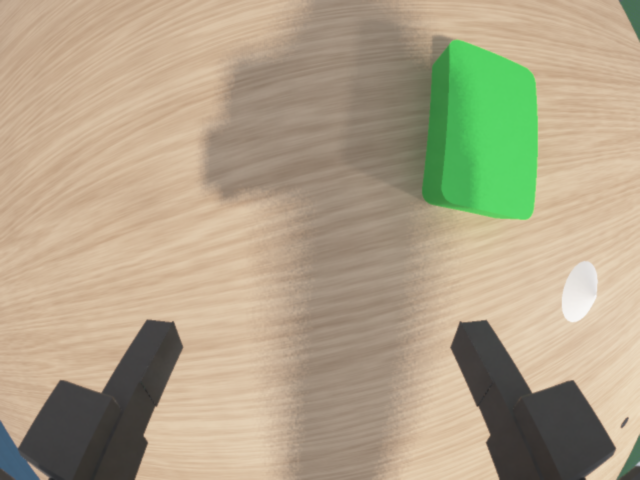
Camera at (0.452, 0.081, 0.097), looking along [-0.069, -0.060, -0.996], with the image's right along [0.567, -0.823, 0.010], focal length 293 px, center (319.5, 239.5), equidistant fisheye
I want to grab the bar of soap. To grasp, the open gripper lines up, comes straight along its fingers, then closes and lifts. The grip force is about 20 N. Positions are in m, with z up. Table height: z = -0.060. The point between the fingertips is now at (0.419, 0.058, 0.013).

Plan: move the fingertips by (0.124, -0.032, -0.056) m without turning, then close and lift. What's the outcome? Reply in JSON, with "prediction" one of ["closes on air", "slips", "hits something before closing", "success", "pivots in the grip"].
{"prediction": "success"}
